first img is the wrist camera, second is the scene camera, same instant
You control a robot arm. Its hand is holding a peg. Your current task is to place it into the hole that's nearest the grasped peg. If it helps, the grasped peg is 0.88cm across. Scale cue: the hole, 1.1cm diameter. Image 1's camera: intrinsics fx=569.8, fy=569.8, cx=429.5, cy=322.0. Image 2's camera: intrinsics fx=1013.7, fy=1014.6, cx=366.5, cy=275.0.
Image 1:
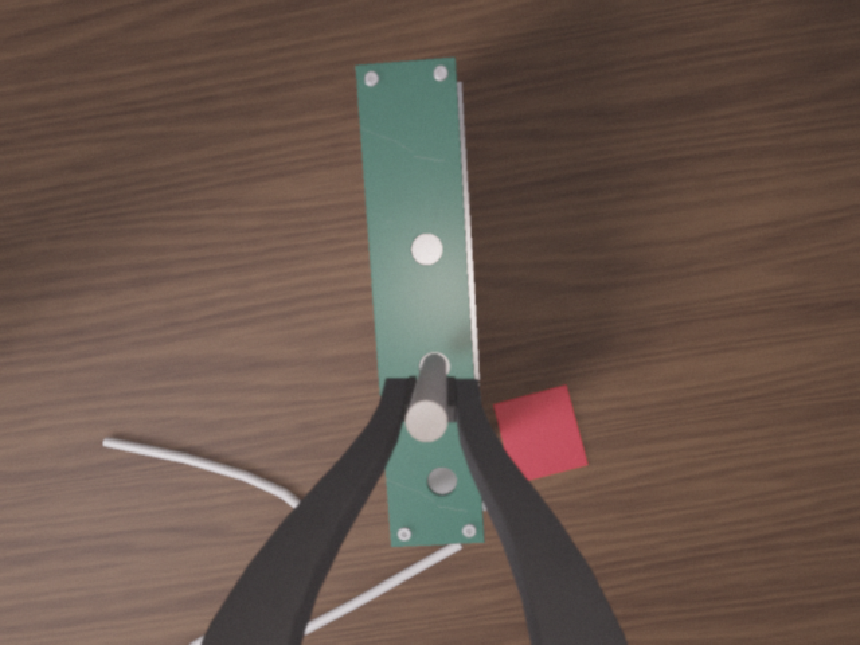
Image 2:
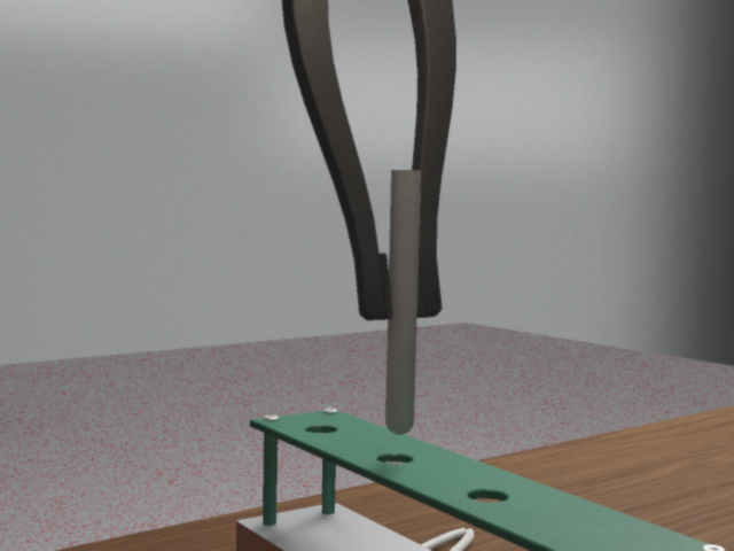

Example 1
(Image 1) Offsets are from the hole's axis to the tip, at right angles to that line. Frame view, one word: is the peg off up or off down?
up
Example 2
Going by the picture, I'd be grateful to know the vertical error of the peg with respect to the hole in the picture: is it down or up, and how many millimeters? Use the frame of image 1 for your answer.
Up, 2.5 mm
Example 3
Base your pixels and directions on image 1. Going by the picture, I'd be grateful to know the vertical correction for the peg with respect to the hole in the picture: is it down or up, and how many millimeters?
Down, 2.5 mm
